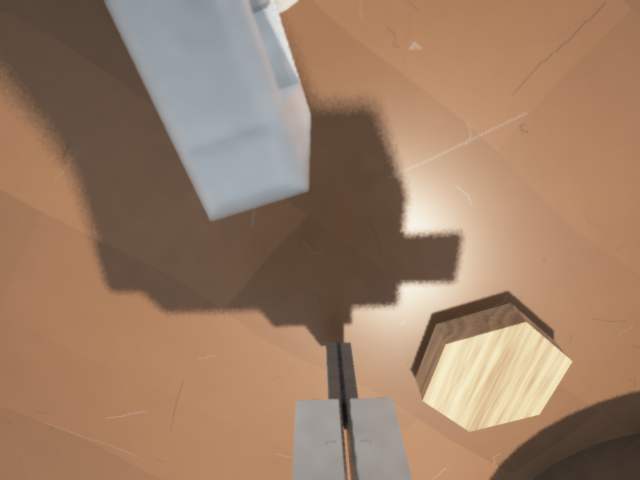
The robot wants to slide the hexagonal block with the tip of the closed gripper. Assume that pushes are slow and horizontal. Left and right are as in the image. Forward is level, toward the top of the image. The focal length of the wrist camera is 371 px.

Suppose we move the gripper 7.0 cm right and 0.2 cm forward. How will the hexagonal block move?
It slides, and turns clockwise by about 25° (seen from above).

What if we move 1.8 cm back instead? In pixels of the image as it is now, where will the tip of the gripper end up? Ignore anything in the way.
(337, 384)

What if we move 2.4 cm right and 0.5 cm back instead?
(393, 361)

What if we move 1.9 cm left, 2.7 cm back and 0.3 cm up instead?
(294, 406)

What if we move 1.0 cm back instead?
(337, 371)
